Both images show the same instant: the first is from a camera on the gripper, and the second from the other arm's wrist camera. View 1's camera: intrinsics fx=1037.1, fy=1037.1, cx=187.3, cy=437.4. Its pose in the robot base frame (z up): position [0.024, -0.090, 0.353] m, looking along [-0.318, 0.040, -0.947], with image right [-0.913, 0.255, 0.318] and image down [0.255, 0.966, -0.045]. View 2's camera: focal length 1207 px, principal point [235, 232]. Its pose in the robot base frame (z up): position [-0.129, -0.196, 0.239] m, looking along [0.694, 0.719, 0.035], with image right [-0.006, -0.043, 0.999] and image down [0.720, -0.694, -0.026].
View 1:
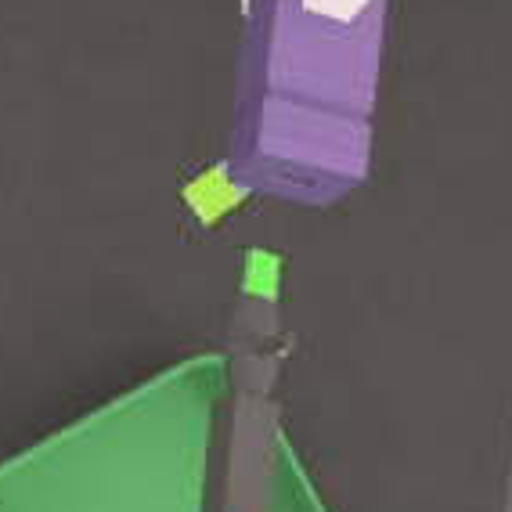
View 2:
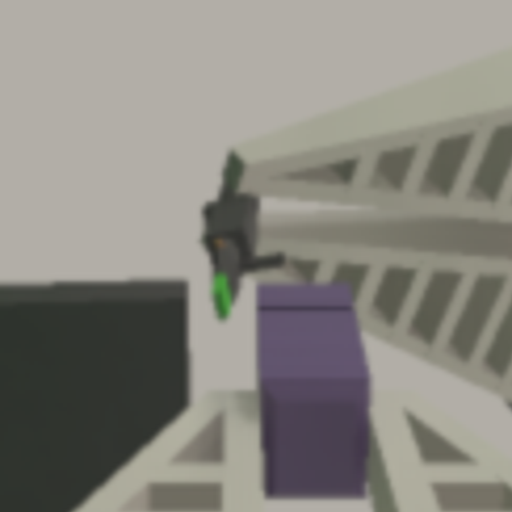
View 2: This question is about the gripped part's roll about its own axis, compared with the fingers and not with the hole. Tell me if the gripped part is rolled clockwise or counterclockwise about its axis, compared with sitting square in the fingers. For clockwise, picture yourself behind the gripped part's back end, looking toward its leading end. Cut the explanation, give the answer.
Clockwise
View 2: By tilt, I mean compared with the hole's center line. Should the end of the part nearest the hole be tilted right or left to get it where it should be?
right
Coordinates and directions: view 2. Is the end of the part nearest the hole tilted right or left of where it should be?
left
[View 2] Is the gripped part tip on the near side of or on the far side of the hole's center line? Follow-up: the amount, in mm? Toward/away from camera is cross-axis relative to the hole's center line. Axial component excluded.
1.4 mm to the near side
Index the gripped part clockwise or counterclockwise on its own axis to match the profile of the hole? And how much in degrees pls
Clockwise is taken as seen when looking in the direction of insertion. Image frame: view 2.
Can't tell exactly from this view: probably between 4 deg counterclockwise and 34 deg counterclockwise. A closer look or another angle would help.
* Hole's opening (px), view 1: [293, 180]
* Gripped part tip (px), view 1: [263, 254]
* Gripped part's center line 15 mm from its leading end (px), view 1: [248, 378]
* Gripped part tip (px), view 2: [219, 306]
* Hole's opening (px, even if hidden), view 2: [301, 336]
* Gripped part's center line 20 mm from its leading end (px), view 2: [230, 248]
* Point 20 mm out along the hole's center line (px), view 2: [293, 268]
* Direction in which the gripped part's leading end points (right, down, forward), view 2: [-0.06, 0.32, -0.95]
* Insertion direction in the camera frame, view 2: [0.00, 0.34, -0.94]
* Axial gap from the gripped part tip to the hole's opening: 5.8 mm
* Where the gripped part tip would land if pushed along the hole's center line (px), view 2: [219, 328]
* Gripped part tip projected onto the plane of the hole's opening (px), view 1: [269, 207]
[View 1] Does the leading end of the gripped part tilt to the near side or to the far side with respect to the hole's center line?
Far side
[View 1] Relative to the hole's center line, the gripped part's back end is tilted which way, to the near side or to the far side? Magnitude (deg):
4 deg to the near side
